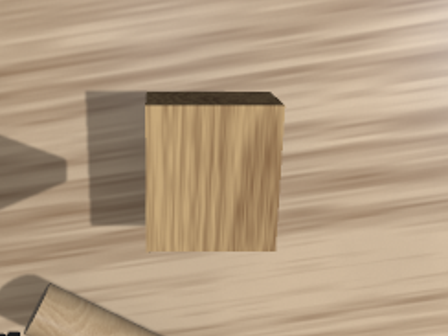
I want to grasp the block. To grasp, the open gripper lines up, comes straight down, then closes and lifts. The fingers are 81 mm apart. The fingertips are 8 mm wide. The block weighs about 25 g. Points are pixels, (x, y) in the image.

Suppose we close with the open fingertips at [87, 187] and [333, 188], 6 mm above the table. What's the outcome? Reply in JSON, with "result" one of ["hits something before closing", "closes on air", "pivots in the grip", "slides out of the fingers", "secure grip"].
{"result": "secure grip"}
